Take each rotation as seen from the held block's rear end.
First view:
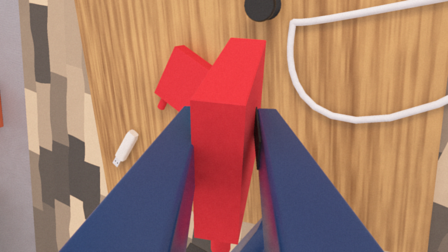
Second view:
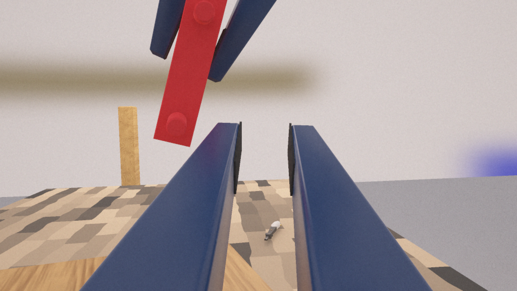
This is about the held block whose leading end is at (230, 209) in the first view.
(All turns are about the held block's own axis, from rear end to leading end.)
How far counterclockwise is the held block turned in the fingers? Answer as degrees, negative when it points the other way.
-9.2
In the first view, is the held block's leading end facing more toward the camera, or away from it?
Away
